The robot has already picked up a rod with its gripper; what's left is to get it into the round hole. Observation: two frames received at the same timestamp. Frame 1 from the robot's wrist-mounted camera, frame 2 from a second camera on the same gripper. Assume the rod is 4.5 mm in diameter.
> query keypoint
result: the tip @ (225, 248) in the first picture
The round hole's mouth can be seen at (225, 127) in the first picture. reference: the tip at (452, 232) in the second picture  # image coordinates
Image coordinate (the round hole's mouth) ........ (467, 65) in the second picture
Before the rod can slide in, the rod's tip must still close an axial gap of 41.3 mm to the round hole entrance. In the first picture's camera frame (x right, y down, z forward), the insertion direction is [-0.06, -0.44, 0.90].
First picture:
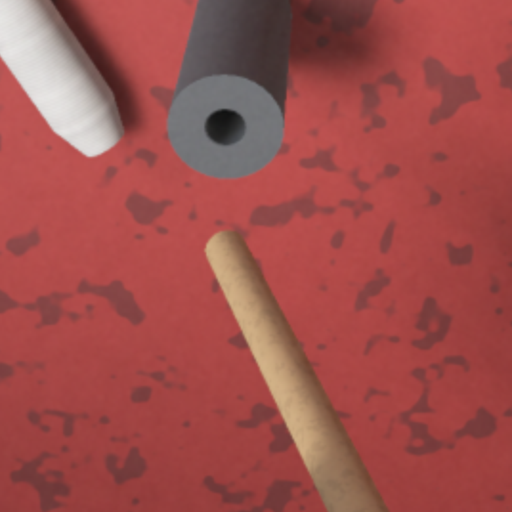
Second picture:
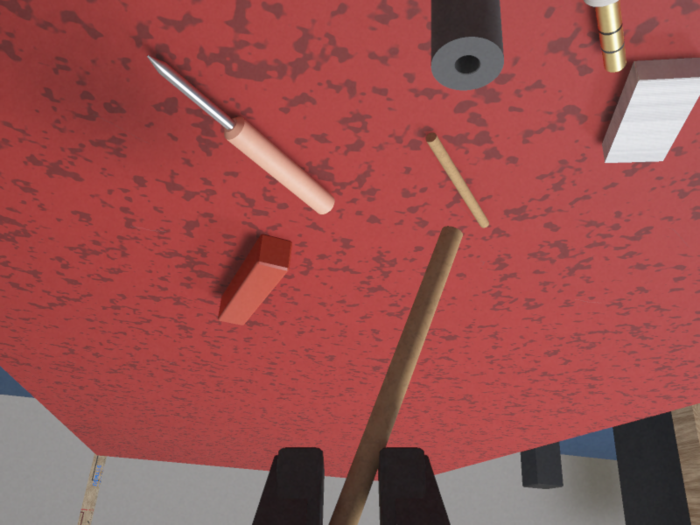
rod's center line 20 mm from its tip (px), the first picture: (276, 349)
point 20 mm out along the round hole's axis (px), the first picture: (214, 196)
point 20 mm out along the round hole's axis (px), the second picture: (469, 134)
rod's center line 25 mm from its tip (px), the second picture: (412, 338)
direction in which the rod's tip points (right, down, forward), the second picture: [0.37, -0.83, 0.42]
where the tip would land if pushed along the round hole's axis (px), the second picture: (449, 81)
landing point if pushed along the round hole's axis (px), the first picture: (246, 93)

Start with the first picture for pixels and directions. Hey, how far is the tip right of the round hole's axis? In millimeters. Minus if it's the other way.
2

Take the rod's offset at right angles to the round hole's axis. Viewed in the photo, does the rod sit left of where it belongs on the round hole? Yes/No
No

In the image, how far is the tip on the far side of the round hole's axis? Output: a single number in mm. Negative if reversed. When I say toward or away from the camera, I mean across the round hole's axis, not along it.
-6

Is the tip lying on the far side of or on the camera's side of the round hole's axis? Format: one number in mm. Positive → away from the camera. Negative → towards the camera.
-6

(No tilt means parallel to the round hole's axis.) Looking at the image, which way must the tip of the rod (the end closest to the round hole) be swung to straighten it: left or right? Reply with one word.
right

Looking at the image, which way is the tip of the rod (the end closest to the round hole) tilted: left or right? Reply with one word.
left
